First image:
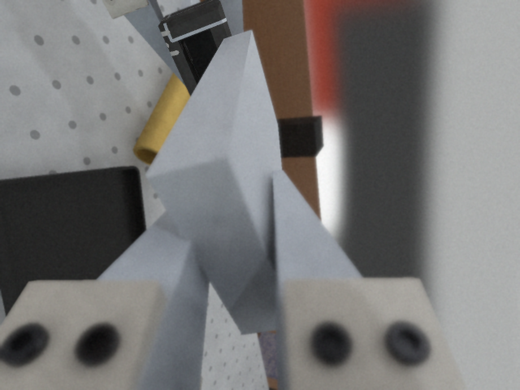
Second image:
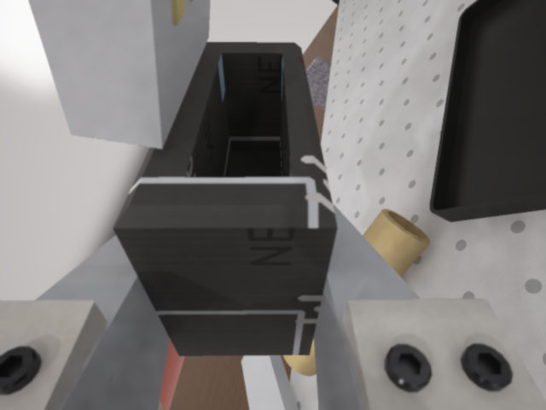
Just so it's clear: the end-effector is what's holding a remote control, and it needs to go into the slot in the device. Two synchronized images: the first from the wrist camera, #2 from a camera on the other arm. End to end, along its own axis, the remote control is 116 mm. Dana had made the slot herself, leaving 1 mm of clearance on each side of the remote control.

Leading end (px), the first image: (253, 85)
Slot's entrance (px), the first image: (214, 86)
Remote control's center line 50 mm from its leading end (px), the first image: (249, 126)
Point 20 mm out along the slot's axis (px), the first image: (217, 99)
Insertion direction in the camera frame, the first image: [-0.17, -0.57, 0.80]
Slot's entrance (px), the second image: (247, 98)
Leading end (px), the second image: (158, 74)
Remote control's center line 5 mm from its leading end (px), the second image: (156, 49)
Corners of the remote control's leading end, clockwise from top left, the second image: (155, 27), (208, 37), (162, 150), (71, 136)
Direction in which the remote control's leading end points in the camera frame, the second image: [-0.18, 0.67, 0.72]
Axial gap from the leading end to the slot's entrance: 0.0027 m
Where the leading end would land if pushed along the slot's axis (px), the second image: (161, 87)
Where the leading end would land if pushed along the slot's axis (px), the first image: (252, 83)
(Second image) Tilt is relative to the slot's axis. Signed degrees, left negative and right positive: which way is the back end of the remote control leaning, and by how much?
+9°
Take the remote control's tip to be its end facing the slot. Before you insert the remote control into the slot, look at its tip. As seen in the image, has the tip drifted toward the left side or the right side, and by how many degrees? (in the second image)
The left side, 9 degrees
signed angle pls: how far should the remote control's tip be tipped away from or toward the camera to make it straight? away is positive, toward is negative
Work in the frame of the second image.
-5°
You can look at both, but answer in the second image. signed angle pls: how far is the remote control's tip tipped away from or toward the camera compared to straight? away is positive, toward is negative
+5°
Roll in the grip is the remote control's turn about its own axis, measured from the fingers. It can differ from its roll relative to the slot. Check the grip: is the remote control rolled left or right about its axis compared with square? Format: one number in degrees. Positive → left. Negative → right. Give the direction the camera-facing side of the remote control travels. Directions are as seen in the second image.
-15
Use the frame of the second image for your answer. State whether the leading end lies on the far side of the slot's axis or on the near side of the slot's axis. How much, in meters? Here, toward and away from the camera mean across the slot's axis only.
Far side, 0.0086 m
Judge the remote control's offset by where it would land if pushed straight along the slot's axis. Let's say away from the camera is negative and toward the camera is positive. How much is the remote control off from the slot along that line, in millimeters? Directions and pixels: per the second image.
-8.6 mm
